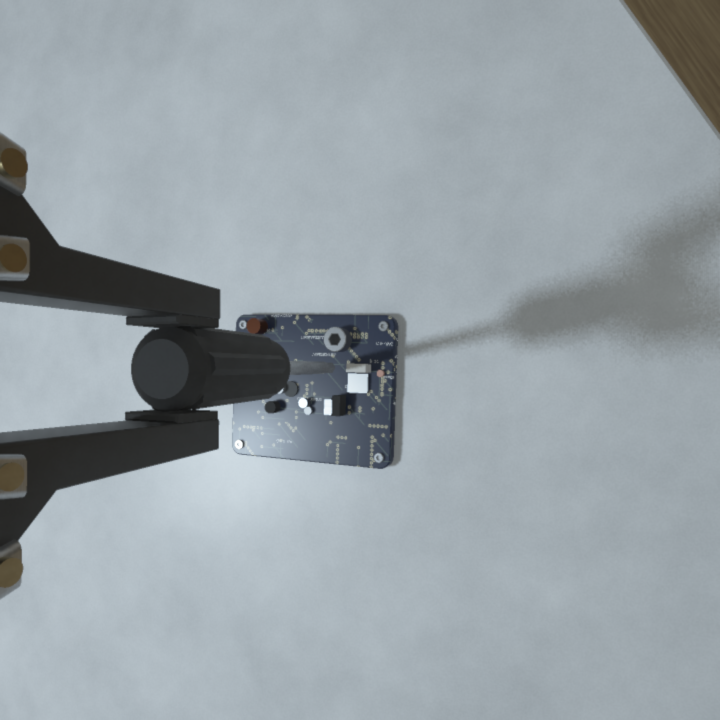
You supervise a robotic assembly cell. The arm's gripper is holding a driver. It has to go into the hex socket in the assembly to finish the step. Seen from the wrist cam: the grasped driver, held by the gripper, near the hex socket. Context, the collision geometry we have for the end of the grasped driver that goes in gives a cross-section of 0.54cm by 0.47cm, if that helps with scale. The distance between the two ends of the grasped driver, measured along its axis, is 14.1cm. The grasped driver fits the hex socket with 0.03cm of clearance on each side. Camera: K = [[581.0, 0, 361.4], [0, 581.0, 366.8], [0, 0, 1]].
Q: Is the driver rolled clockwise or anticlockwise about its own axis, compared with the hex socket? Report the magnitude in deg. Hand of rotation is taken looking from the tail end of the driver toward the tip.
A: anticlockwise, 2°

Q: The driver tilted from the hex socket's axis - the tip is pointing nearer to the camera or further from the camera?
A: further

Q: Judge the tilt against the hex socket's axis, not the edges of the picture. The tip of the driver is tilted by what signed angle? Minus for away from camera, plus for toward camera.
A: -8°

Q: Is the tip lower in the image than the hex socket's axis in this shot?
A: yes
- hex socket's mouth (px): x=334, y=339
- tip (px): x=329, y=367
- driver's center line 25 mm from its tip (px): x=313, y=367
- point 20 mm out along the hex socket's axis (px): x=316, y=337
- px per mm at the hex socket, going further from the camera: 1.9
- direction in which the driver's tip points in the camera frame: [0.22, 0.00, 0.98]
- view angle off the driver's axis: 16°
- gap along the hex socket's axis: 3.7 mm
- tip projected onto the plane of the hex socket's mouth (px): x=333, y=367
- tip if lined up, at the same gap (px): x=331, y=338
